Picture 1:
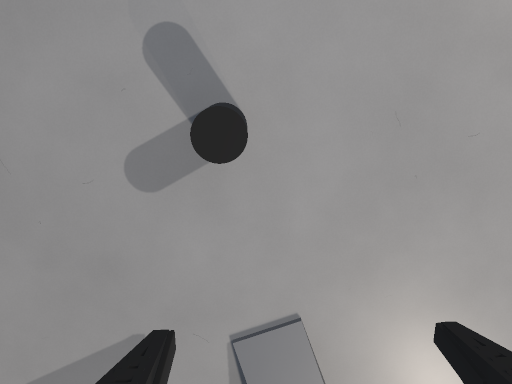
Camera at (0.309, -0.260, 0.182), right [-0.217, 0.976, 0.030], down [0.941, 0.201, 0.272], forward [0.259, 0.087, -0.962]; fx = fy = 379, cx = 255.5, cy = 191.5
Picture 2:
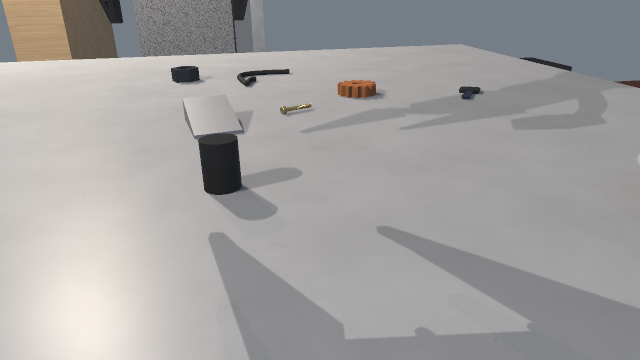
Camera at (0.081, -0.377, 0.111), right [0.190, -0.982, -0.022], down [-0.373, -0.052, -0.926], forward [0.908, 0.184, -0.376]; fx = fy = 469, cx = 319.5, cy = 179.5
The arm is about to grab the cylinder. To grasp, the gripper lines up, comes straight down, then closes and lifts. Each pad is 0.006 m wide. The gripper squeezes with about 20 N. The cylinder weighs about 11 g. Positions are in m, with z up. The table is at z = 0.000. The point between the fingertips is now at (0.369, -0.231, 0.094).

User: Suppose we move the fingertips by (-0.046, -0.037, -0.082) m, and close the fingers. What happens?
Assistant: It's held firmly, and lifts cleanly.

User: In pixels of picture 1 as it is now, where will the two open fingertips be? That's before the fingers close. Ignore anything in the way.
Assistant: (141, 115) and (300, 113)

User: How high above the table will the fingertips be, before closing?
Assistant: 0.012 m

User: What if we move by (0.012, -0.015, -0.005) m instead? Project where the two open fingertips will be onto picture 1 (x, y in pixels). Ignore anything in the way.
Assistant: (121, 354) and (363, 347)

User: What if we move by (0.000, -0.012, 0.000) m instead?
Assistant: (132, 331) and (393, 324)

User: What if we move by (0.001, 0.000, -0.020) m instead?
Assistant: (186, 300) and (402, 295)

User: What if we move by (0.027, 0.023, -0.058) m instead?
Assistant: (240, 313) and (398, 308)

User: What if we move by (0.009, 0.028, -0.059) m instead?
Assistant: (261, 278) and (422, 274)

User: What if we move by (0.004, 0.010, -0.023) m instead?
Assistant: (214, 309) and (423, 304)

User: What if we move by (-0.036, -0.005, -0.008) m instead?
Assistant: (185, 200) and (449, 195)
